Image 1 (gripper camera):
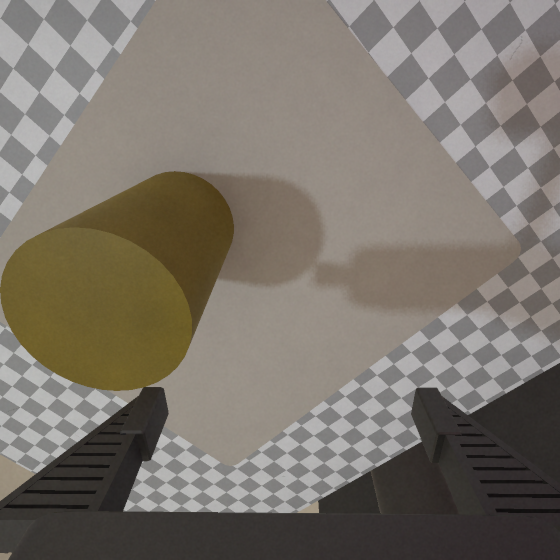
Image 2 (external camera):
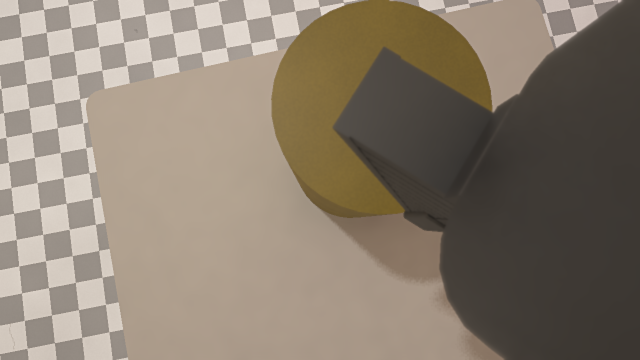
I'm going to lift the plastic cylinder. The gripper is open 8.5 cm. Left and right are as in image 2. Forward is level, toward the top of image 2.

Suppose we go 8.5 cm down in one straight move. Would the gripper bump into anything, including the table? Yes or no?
Yes
